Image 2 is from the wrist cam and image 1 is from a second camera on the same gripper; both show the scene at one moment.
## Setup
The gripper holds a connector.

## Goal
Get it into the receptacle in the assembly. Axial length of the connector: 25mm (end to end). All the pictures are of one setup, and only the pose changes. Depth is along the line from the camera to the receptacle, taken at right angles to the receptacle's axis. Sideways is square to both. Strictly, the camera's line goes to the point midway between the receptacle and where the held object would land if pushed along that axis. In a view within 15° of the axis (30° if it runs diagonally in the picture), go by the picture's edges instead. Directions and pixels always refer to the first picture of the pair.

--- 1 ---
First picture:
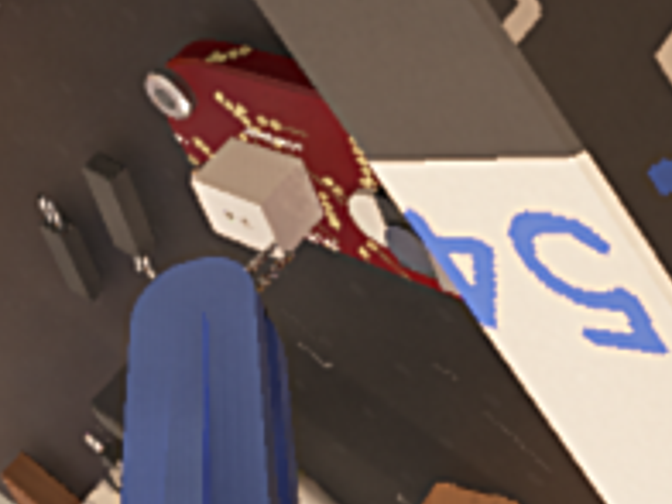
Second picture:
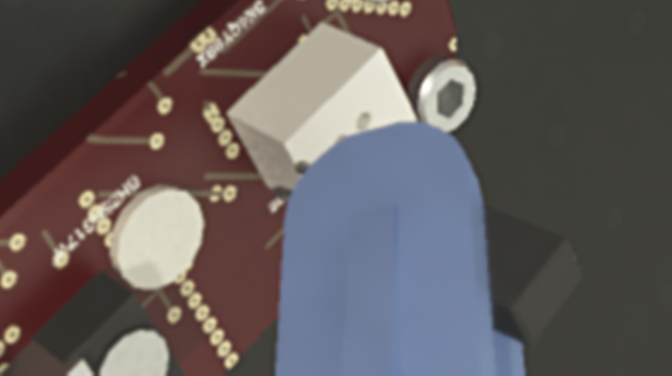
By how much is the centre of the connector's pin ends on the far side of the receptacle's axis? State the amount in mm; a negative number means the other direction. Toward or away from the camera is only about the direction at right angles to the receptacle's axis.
-3.3
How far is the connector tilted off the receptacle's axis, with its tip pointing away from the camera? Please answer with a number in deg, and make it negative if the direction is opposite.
-3

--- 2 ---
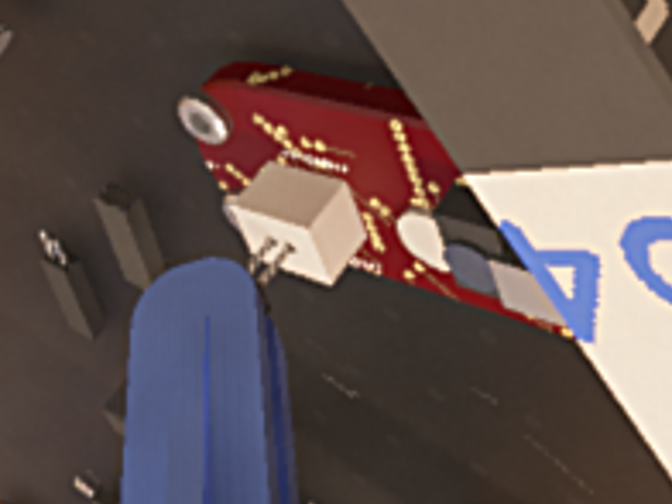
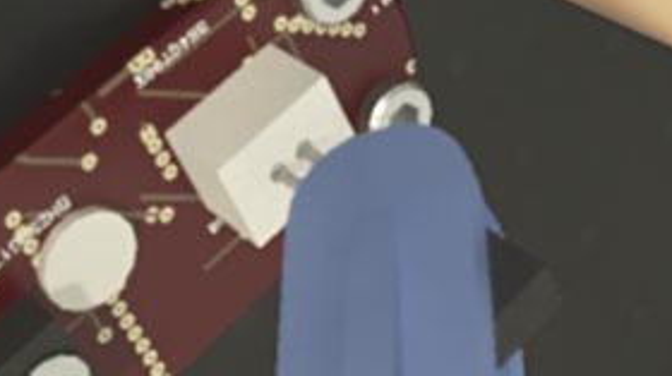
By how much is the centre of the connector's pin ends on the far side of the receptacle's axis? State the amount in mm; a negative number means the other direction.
0.0
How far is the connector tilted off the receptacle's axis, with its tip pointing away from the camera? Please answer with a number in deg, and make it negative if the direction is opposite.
0

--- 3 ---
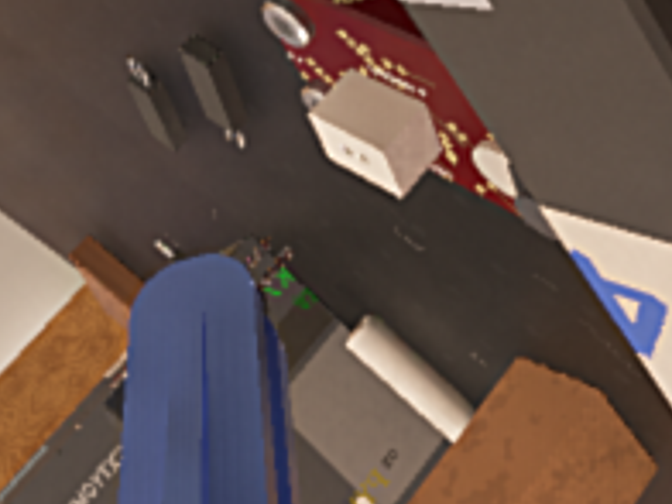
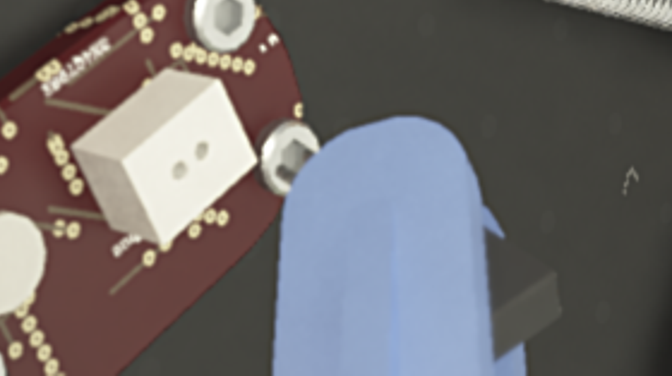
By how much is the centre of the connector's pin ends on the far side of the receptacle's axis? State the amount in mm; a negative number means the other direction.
1.9
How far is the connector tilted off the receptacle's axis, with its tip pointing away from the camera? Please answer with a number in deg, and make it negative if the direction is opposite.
13

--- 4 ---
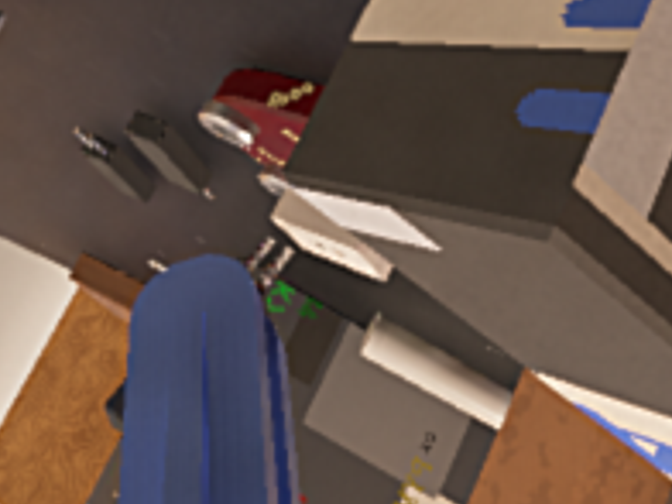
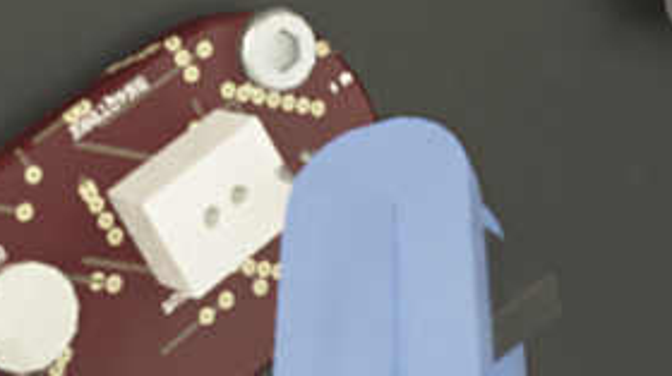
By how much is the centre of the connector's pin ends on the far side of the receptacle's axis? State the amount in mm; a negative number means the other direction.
3.0
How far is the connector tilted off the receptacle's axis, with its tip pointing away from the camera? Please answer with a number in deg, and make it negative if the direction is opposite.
17

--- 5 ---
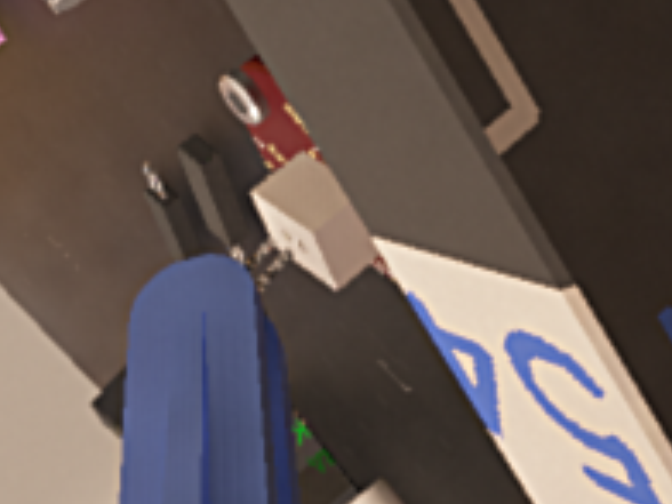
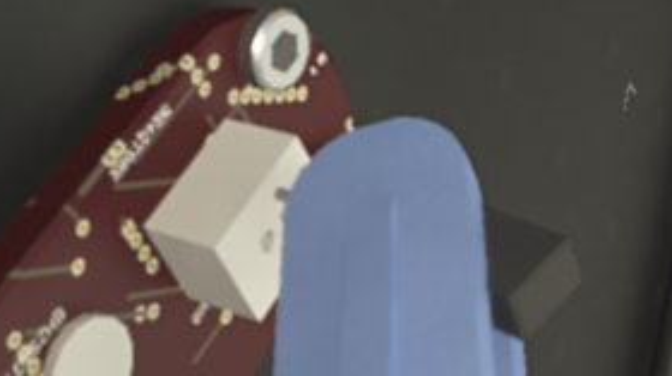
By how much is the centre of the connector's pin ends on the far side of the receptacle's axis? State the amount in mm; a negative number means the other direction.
3.4
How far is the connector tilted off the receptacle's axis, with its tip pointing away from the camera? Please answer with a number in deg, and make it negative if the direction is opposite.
4
